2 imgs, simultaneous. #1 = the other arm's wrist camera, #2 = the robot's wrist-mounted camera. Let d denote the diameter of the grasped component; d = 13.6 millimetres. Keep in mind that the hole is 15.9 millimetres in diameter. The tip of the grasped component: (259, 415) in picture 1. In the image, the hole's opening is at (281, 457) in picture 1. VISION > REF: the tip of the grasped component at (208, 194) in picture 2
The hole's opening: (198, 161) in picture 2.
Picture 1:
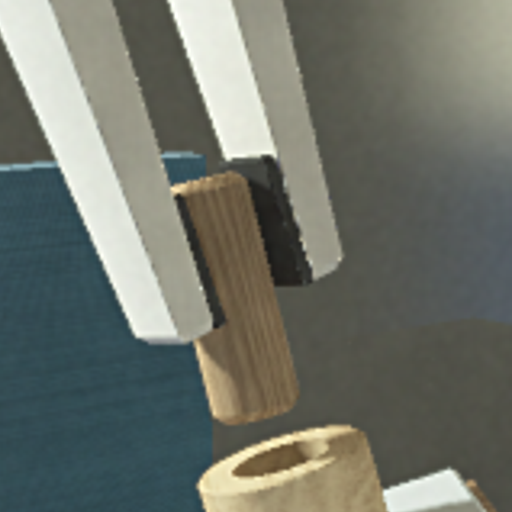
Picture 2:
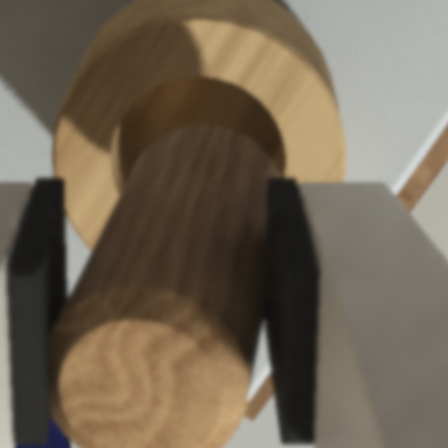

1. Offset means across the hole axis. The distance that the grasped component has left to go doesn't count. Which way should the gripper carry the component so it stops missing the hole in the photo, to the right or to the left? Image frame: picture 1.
It should carry it to the right.

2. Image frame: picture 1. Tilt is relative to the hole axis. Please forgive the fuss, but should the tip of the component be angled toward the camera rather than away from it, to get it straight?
No

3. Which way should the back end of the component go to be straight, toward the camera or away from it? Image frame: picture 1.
Toward the camera, by 5°.

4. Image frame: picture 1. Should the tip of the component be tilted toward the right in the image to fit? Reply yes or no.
yes

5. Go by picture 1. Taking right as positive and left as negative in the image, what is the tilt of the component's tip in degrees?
-3°
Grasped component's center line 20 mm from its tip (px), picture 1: (227, 288)
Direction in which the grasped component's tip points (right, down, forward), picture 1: [0.23, 0.97, 0.12]
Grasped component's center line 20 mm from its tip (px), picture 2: (176, 287)
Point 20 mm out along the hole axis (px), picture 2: (190, 235)
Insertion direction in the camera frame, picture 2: [0.04, -0.35, 0.94]
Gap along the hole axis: 7.5 mm
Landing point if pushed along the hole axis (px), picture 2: (210, 169)
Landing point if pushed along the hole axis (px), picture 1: (273, 460)

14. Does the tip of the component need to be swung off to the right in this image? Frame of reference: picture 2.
No.
